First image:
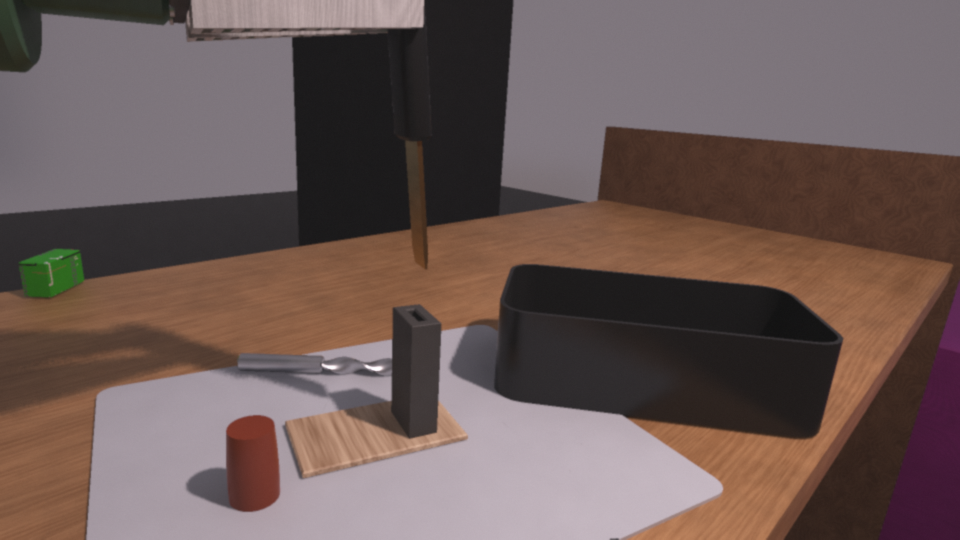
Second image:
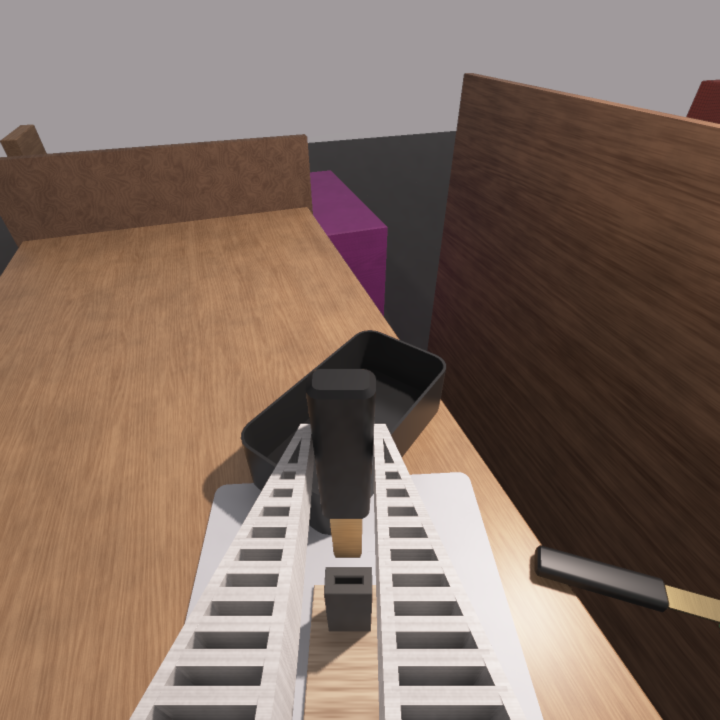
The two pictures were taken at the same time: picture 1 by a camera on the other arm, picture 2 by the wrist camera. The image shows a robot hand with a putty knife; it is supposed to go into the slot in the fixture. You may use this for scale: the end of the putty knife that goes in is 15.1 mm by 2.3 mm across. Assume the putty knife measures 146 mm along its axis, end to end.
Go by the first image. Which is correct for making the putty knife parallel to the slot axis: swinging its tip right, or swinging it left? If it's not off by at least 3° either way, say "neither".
Left
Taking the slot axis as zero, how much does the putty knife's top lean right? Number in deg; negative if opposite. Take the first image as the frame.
-5
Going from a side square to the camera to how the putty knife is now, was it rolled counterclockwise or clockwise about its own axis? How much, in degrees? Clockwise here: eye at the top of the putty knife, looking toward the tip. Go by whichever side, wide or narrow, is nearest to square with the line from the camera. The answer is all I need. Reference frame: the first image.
Counterclockwise, 21°
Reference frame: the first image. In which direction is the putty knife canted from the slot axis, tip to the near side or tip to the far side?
Far side
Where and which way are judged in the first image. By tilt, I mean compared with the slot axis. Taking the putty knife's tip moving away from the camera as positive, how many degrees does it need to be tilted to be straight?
-2°
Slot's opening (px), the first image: (416, 314)
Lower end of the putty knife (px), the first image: (421, 265)
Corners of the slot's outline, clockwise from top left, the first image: (407, 309), (413, 308), (425, 319), (419, 320)
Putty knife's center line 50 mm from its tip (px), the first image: (414, 162)
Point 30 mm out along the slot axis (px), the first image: (418, 256)
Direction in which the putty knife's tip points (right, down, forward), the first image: [0.03, 0.94, 0.33]
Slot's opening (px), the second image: (348, 580)
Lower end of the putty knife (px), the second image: (347, 557)
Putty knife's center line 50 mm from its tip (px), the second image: (346, 517)
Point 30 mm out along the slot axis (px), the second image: (347, 556)
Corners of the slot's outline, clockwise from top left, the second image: (334, 576), (362, 576), (362, 583), (334, 583)
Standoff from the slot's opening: 25.5 mm
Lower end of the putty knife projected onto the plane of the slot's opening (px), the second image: (348, 577)
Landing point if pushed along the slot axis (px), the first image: (419, 314)
